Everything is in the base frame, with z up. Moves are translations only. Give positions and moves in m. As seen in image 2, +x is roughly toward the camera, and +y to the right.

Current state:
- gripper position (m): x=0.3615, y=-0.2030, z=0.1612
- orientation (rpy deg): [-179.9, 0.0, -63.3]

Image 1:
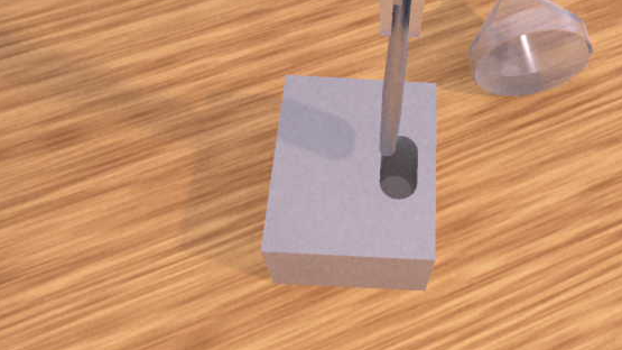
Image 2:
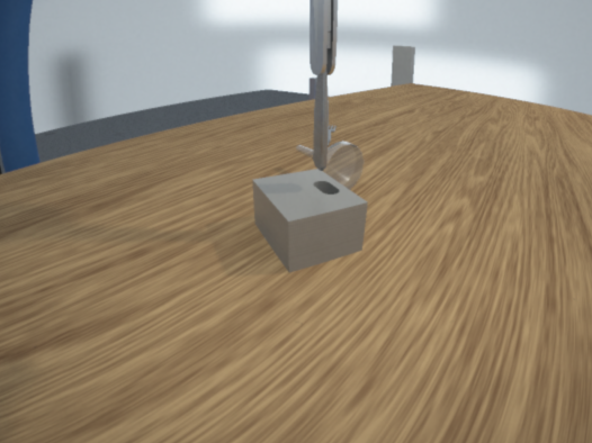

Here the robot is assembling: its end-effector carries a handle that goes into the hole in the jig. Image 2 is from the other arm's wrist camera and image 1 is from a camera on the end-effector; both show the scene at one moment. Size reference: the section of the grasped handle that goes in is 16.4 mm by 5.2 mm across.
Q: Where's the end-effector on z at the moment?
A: 0.1612 m
